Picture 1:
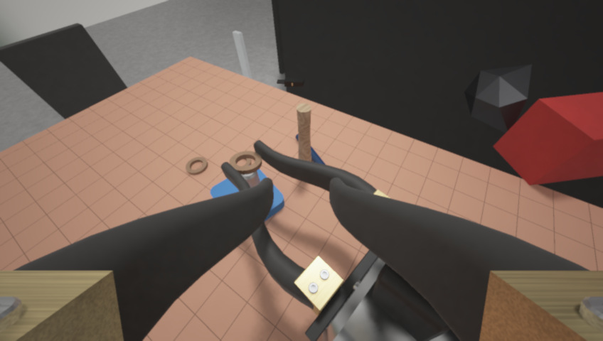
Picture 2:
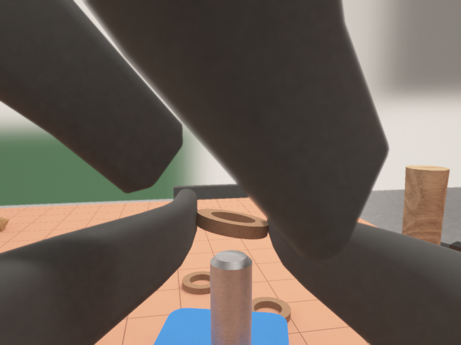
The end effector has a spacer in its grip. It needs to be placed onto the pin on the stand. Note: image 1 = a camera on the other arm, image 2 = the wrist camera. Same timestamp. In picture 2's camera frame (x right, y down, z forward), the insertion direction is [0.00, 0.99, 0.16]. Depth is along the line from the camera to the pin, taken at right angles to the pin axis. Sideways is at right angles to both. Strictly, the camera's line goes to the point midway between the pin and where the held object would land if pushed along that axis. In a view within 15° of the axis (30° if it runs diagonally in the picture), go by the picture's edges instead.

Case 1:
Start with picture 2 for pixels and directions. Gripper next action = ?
Swing the spacer's upper end 10° left and 6° to the near side, pivoting on its leading end. Move the spacer 2.0 mm to the far side. Then guide it straight on.
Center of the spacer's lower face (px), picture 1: (246, 164)
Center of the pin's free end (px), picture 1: (247, 171)
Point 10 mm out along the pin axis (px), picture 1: (244, 163)
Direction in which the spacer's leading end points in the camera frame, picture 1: [-0.02, 0.75, 0.66]
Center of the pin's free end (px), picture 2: (231, 255)
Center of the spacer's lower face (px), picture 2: (231, 229)
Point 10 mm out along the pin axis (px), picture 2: (231, 229)
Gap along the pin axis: 10.7 mm
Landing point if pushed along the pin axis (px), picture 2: (231, 258)
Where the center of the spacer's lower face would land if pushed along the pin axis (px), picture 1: (249, 172)
